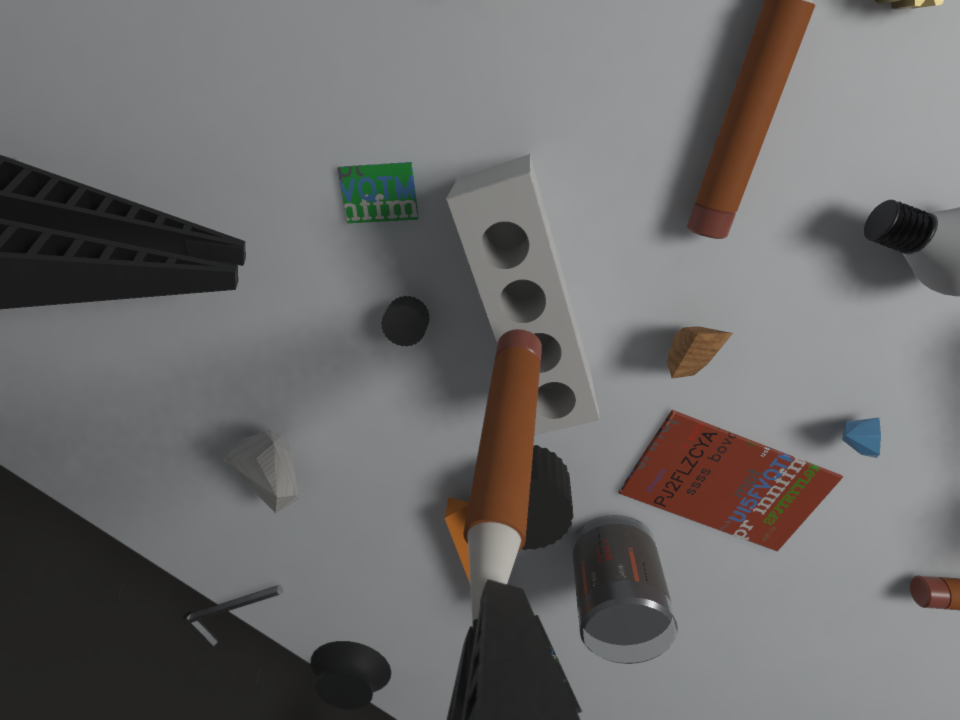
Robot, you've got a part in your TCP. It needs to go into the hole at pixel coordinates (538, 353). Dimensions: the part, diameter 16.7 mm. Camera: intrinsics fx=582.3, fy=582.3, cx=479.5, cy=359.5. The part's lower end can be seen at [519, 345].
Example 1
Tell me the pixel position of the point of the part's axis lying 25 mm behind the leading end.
[513, 390]

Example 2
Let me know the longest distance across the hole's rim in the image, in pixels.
45

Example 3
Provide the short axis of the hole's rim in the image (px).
40

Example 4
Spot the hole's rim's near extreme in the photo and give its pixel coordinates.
[538, 332]

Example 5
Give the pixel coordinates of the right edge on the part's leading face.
[539, 346]

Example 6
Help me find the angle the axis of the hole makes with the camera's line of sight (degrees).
26

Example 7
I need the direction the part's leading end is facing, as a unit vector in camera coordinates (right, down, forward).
[0.13, -0.64, 0.76]

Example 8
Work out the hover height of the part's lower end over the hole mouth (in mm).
12.4

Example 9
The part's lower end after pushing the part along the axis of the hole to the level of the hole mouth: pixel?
[519, 331]

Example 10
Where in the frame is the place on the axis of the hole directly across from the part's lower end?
[539, 367]

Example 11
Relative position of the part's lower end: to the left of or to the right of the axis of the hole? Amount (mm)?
7.5 mm left

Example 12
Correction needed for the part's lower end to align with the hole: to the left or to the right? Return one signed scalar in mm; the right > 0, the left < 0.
7.5

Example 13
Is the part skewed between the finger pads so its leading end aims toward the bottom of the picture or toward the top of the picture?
up

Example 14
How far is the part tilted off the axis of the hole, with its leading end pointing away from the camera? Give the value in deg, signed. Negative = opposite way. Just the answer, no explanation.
-13

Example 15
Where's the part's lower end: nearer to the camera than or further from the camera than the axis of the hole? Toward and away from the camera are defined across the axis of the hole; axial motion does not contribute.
nearer

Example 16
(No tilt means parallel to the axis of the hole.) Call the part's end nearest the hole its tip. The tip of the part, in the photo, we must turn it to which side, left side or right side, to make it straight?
left
